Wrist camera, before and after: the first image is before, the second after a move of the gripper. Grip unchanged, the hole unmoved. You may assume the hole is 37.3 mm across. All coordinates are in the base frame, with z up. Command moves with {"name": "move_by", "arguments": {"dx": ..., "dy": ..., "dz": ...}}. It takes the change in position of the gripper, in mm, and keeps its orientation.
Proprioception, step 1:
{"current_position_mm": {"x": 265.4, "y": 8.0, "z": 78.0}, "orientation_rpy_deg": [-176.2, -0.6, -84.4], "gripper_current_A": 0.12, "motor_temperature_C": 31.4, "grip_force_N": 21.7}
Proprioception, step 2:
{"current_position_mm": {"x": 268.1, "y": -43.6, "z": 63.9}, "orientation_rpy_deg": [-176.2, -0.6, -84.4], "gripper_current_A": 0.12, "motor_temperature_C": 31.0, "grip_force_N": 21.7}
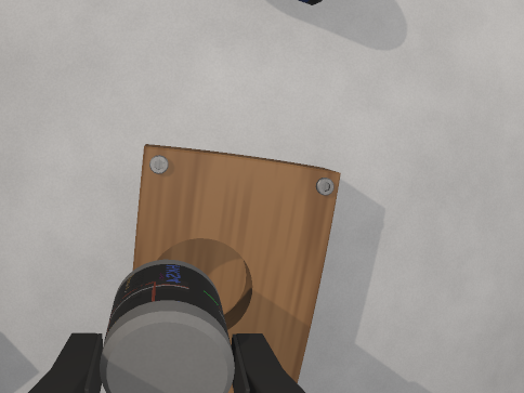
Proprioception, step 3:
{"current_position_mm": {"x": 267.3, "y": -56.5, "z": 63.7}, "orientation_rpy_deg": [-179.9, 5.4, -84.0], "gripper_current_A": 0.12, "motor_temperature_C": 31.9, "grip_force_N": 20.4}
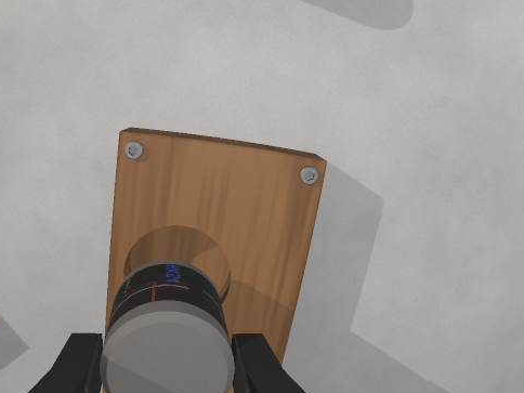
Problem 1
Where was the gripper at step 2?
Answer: {"x": 268.1, "y": -43.6, "z": 63.9}
